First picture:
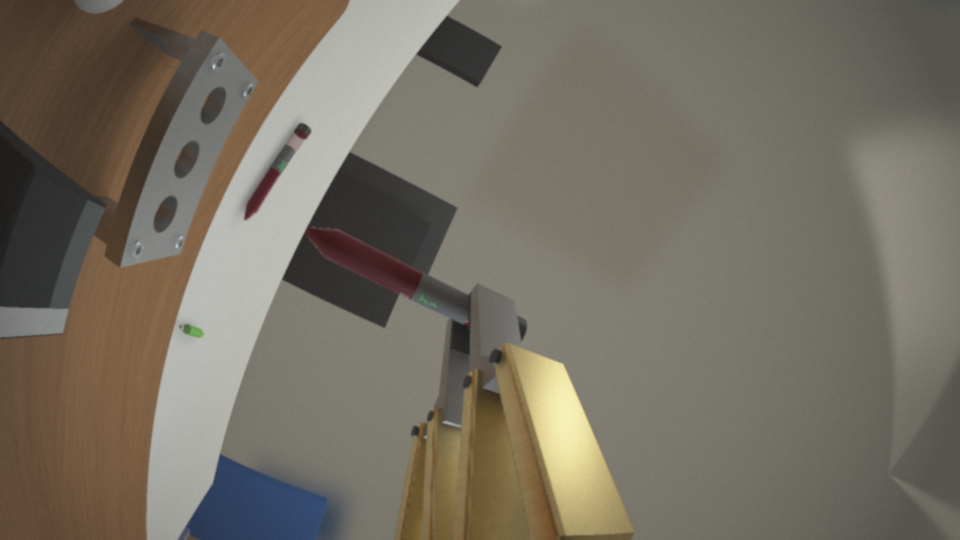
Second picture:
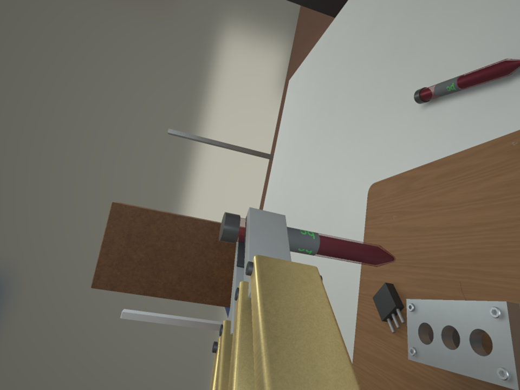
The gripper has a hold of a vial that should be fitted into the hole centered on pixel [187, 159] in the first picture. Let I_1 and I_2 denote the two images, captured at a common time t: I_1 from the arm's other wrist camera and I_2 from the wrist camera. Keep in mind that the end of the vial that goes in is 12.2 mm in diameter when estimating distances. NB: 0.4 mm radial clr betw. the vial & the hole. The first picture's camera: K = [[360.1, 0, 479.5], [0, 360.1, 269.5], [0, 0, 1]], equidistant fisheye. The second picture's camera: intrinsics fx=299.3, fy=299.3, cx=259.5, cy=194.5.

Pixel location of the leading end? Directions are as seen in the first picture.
(307, 230)

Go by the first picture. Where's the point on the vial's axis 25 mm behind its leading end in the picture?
(362, 258)

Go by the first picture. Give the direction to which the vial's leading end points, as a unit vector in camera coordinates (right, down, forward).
[-0.85, -0.44, -0.29]

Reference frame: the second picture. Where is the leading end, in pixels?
(394, 259)

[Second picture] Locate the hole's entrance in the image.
(450, 337)

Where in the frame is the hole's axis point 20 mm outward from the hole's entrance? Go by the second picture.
(420, 333)

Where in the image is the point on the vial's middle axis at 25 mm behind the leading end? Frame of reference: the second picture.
(355, 251)

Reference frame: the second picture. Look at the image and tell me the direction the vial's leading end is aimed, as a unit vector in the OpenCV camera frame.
[0.95, 0.21, 0.21]

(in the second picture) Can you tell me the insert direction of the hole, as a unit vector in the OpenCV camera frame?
[0.96, 0.21, 0.20]

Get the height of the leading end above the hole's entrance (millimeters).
42.0 mm

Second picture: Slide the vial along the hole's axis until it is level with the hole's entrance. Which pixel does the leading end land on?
(455, 271)

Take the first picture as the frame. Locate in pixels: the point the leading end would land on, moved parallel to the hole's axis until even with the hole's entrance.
(223, 187)

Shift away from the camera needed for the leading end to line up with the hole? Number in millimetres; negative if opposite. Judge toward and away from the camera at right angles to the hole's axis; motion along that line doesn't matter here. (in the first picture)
-37.7

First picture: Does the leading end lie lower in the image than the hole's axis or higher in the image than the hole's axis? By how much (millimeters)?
lower, 2.7 mm

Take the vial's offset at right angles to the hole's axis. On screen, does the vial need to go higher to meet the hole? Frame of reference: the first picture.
Yes

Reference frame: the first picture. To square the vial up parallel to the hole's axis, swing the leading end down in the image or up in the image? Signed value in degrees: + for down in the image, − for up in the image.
+0.9

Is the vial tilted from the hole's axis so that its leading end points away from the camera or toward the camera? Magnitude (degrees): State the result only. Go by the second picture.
away, 0.9 deg

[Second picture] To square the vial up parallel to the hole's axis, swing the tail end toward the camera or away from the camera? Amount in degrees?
away, 0.9 deg
